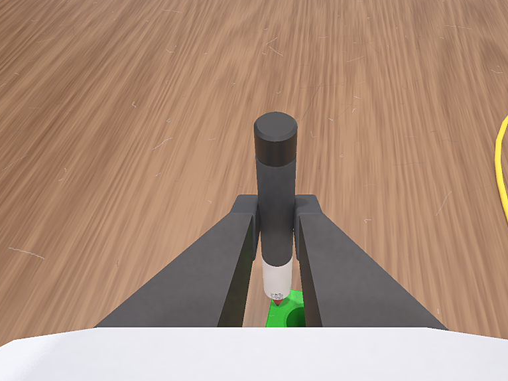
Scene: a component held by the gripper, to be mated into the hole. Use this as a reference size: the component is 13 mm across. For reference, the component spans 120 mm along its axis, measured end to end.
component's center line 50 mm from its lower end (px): [277, 252]
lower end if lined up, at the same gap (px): [302, 320]

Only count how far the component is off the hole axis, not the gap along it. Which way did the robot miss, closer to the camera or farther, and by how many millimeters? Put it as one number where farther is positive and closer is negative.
+7 mm

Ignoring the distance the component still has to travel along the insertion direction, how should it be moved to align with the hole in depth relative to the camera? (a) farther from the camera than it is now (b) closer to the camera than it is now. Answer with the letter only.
b
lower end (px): [277, 304]
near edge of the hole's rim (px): [302, 338]
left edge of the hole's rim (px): [286, 320]

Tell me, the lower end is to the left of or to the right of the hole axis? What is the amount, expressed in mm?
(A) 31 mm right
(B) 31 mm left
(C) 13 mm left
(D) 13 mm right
C

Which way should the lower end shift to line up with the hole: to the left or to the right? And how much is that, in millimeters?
right, 13 mm
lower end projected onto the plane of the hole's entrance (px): [277, 305]
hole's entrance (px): [302, 321]
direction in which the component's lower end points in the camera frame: [0.00, 0.68, 0.74]
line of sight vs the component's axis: 25 degrees
